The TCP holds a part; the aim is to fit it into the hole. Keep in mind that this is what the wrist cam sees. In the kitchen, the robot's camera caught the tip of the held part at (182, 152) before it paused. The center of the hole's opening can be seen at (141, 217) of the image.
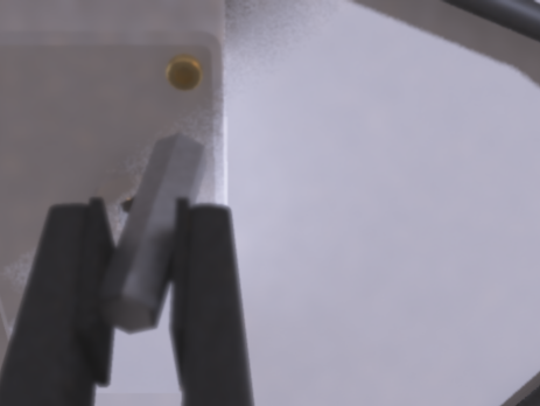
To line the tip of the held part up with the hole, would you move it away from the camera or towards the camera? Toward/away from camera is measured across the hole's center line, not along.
Away
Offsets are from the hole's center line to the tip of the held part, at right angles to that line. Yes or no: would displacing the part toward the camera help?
No
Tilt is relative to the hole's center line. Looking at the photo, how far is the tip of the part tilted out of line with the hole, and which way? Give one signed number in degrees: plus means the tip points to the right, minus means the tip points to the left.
9°
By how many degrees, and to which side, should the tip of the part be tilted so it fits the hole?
9° to the left
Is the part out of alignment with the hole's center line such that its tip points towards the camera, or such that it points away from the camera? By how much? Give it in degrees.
10° towards
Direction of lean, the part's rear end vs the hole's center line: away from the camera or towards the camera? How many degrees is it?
10° away
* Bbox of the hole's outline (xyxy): [117, 197, 165, 237]
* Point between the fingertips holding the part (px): (146, 232)
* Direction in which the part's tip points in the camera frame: [0.18, -0.76, 0.63]
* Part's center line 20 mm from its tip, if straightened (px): (173, 240)
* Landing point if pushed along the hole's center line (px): (185, 124)
